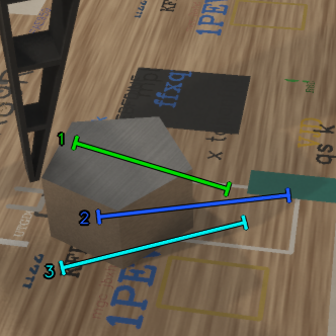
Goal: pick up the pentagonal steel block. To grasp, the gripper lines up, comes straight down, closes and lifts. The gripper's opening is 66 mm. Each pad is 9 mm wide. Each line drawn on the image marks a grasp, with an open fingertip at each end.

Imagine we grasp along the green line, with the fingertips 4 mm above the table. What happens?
It slips out as the fingers close.
